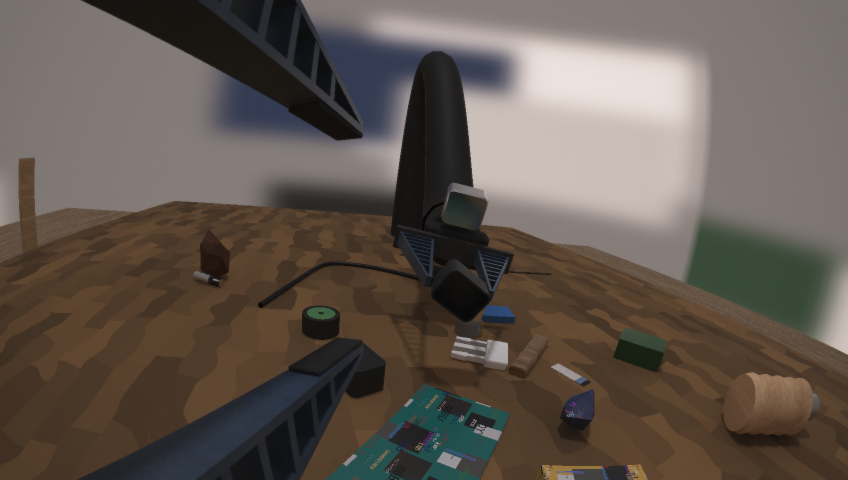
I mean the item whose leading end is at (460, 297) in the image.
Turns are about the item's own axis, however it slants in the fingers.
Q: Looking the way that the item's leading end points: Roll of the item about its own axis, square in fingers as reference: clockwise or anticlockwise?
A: Anticlockwise
